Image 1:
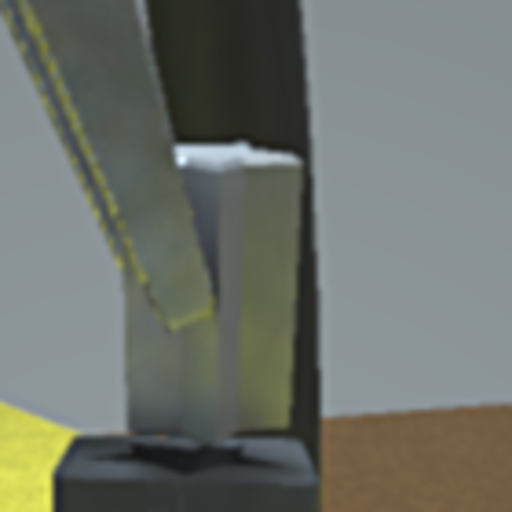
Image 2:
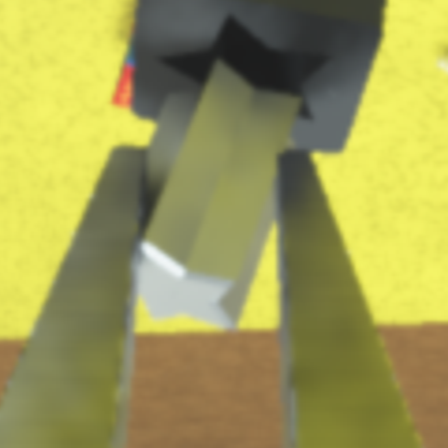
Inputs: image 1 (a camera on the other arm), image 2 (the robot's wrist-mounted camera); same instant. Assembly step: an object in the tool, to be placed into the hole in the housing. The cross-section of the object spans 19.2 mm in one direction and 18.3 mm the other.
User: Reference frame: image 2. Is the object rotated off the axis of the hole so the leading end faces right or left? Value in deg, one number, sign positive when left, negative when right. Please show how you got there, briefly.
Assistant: Leading end at (242, 108)
20 mm back along its center line: (195, 230)
If it were straight, that would be at (219, 237)
The difference has a component of 25.1 px left
At about 8.03 px/mm, that's 25.1 / 8.03 = 3.1 mm
Its rear end leans asin(3.1 / 20) = 9° that way, so its leading end points right
Answer: -9

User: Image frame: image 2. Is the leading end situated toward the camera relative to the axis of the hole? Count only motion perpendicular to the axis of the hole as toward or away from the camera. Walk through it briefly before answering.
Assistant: Image 2: leading end at (242, 108), hole at (248, 76)
Image 1: leading end at (204, 425), hole at (186, 456)
Let g be the gap along the axis, d the offset away from image 2's camera, and s the offset to the right in image 2
s ≈ 0.0 mm
In image 2 it looks 4.2 mm out along the axis: 0.8 g + 0.6 d = 4.2
In image 1 it looks 2.1 mm across the axis (right is positive): 1.0 d - 0.01 s = 2.1
Solving: g = 3.7 mm, d = 2.1 mm
Answer: No

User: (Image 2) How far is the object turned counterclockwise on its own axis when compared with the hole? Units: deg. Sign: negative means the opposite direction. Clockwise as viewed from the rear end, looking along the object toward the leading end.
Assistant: 7
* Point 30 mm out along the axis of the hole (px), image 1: (192, 182)
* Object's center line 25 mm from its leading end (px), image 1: (207, 197)
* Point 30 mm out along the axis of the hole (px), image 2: (212, 274)
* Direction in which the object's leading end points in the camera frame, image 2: [0.30, -0.82, 0.49]
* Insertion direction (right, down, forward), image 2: [0.15, -0.87, 0.48]
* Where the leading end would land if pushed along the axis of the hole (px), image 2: (246, 85)
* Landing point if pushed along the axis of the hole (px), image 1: (203, 457)
